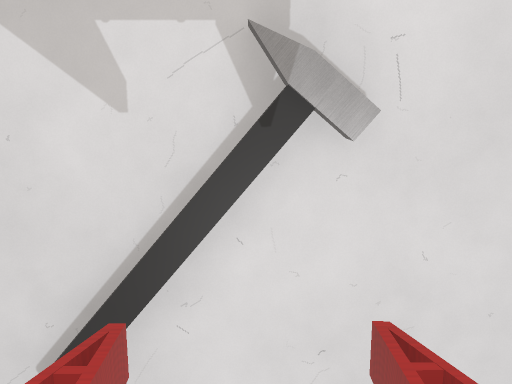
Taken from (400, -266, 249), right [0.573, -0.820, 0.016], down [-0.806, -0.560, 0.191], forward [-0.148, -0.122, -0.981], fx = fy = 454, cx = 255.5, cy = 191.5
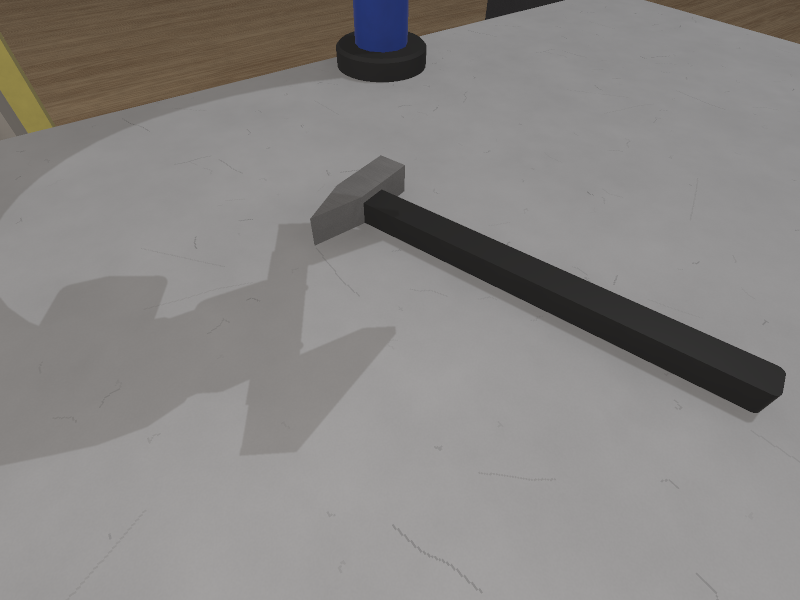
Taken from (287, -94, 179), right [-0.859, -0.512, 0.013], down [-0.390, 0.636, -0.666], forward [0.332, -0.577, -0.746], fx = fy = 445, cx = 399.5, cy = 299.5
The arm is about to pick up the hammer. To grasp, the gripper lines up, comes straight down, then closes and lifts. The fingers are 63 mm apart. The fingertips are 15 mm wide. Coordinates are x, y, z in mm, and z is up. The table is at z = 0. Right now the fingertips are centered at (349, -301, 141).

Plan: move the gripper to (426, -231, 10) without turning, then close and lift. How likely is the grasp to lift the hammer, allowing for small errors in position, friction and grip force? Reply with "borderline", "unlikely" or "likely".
unlikely

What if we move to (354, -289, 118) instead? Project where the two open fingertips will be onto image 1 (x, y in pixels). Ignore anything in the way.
(122, 276) and (329, 274)

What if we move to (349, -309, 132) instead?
(159, 347) and (383, 345)
